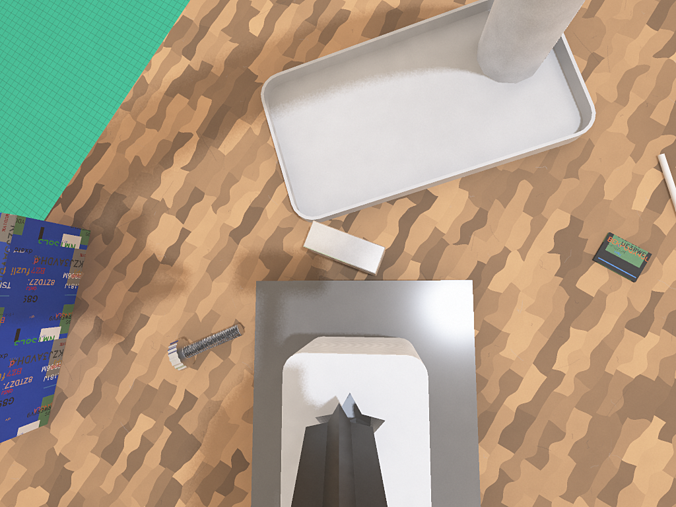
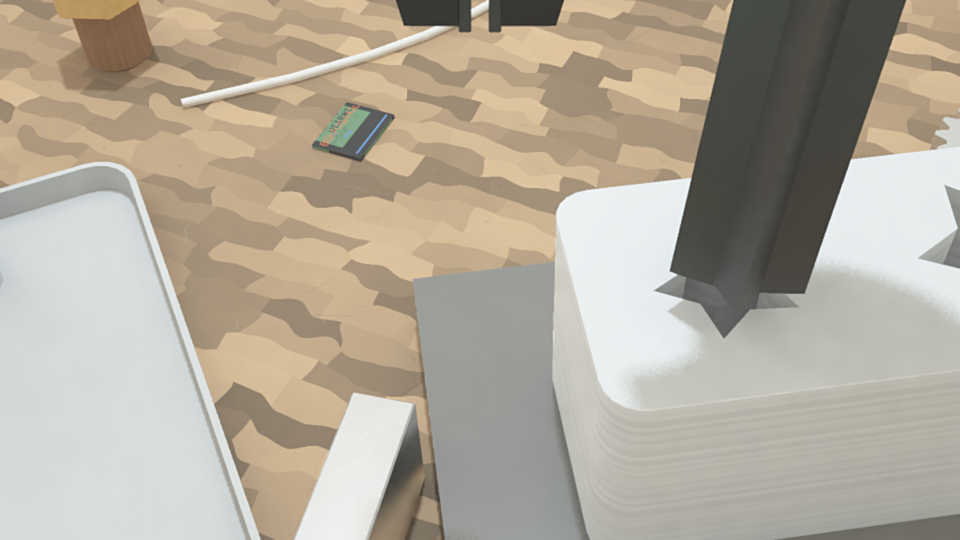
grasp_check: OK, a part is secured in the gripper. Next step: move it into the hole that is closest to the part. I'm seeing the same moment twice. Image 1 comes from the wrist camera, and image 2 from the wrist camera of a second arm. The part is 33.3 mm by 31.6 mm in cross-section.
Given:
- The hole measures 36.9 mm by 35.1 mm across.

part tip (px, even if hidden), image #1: (339, 436)
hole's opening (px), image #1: (349, 430)
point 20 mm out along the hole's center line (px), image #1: (346, 446)
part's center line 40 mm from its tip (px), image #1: (339, 488)
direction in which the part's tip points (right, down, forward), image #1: [0.01, -0.01, 1.00]
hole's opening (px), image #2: (726, 281)
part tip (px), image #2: (735, 272)
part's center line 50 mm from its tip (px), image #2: (785, 99)
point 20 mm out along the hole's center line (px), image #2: (737, 227)
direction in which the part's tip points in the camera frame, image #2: [-0.07, 0.77, 0.64]
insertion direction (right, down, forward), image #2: [0.03, 0.68, 0.73]
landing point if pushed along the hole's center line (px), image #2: (730, 295)
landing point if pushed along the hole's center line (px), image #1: (341, 430)

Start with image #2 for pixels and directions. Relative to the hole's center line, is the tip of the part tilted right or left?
left

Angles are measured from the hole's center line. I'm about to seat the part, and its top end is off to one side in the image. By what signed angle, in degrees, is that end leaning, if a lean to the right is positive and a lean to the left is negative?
3°

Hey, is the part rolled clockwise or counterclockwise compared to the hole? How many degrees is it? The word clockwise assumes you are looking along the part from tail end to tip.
0 degrees

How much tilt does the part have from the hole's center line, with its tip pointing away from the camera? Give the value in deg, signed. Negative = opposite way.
-9

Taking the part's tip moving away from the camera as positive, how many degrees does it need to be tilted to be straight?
9°

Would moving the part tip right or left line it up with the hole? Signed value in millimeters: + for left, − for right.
2

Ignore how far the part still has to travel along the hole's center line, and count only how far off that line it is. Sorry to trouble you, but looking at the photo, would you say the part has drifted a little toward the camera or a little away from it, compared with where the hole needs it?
toward

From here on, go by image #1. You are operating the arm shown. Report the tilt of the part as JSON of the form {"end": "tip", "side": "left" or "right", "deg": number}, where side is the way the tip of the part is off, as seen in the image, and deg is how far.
{"end": "tip", "side": "left", "deg": 8}

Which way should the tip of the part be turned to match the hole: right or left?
Right

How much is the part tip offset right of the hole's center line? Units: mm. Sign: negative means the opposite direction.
-5

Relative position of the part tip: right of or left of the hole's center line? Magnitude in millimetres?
left, 5 mm
